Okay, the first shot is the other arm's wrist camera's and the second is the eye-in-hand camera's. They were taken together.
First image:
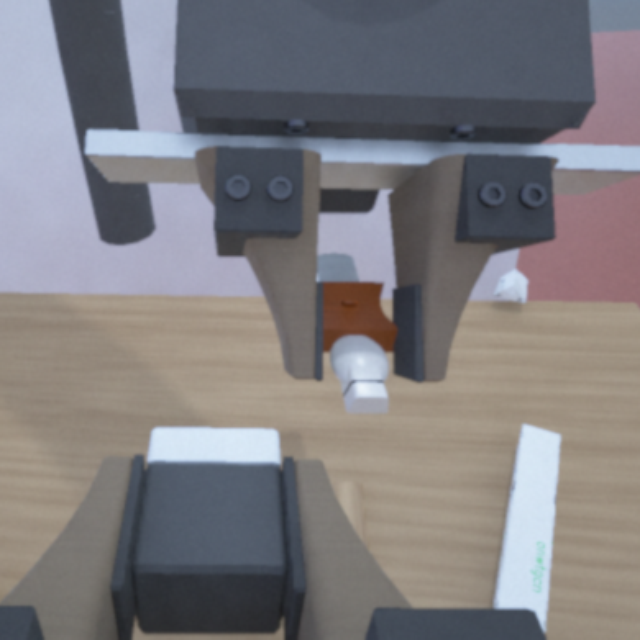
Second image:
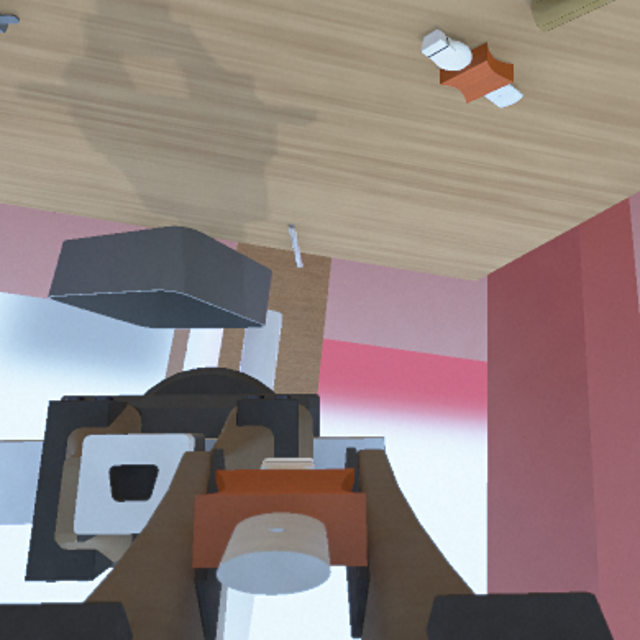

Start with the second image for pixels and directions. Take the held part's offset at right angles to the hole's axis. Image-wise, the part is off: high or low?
High
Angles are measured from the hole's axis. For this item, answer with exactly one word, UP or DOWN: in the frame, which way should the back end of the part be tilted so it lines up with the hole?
UP
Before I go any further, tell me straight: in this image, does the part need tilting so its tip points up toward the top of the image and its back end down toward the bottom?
No
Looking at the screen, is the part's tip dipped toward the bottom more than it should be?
No
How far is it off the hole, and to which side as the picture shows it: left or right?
32 mm to the right
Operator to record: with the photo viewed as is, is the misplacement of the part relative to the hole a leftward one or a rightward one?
Rightward
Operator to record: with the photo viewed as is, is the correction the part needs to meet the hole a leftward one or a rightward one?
Leftward
